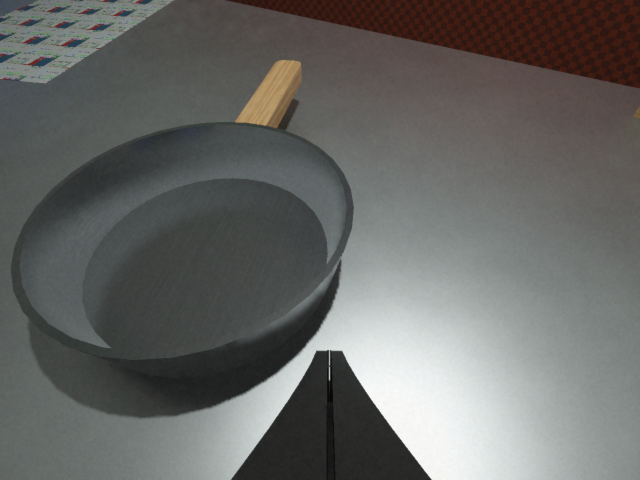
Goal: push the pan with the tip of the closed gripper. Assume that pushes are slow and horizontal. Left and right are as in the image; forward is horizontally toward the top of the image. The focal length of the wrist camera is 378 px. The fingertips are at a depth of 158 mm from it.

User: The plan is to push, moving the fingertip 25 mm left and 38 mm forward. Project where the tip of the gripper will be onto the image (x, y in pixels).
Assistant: (276, 291)

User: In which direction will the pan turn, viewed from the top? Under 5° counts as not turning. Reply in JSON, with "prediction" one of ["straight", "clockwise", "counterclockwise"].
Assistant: {"prediction": "straight"}

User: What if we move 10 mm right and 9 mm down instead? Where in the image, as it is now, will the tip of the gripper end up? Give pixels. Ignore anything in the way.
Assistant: (352, 374)

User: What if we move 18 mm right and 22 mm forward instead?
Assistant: (368, 319)
